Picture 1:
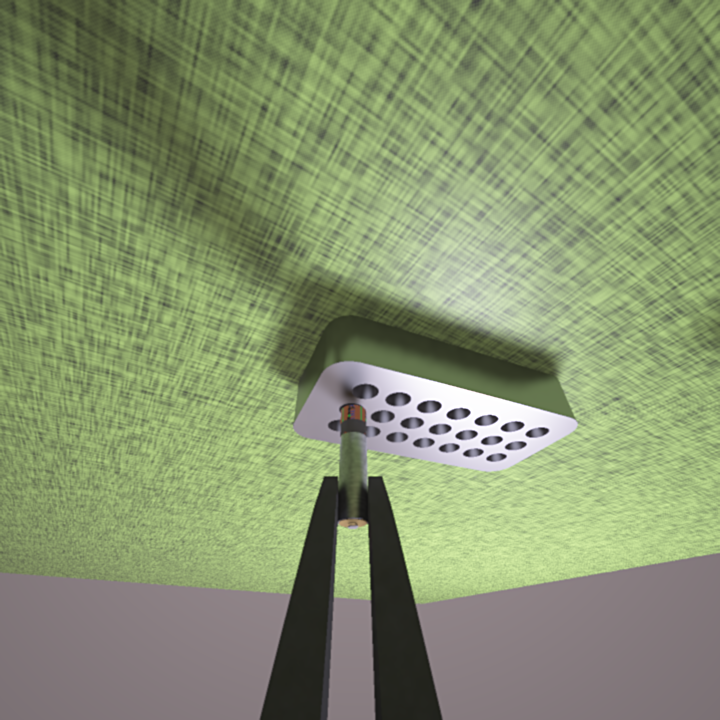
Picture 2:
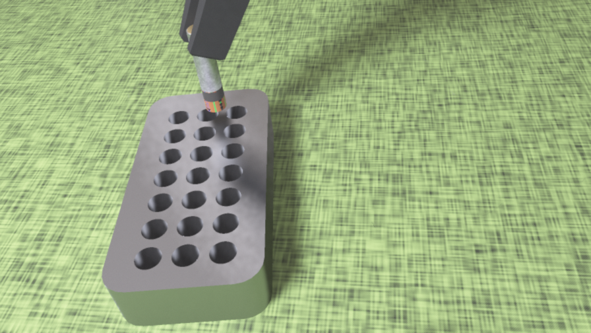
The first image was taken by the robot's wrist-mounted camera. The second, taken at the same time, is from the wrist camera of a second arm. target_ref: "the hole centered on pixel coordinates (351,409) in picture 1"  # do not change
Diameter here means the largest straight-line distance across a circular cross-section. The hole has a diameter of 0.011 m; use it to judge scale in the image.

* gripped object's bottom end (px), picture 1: [353, 411]
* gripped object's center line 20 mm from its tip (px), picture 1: [353, 456]
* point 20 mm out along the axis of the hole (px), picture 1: [351, 453]
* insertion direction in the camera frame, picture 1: [0.00, -0.77, 0.64]
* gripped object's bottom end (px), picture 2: [216, 106]
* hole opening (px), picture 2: [207, 114]
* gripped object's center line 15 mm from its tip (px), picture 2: [210, 81]
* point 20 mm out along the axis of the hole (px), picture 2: [199, 82]
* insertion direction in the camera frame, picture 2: [0.09, 0.72, 0.68]
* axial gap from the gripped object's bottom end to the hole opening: 3.9 mm
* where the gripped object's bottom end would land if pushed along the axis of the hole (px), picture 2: [218, 112]
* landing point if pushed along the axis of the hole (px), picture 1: [353, 403]

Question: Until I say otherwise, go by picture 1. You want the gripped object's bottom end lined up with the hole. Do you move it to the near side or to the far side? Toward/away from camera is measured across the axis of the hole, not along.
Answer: far side

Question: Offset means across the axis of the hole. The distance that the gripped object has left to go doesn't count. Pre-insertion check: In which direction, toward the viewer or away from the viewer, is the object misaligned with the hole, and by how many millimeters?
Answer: Toward the viewer, 5.4 mm

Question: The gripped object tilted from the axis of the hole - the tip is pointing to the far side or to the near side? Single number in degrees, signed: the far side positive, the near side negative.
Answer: 0

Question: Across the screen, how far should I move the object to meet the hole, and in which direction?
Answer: 0.8 mm to the left

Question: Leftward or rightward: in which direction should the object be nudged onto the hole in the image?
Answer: Leftward

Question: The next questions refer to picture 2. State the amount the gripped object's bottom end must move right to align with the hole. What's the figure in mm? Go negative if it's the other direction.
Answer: -5.4
